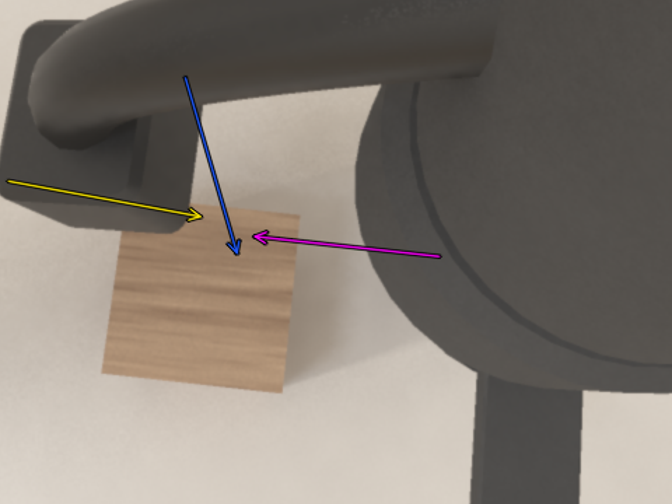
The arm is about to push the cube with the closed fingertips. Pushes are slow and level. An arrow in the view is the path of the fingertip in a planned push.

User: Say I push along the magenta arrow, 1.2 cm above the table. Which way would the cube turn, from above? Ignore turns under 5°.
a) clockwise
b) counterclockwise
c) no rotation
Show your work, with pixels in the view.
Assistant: The push goes from (439, 256) to (255, 236).
In the view, it goes mostly left.
The center of mass is at (207, 300).
The push's line passes above the center of mass.
Pushing left, above the center of mass, turns it counterclockwise.
Answer: b
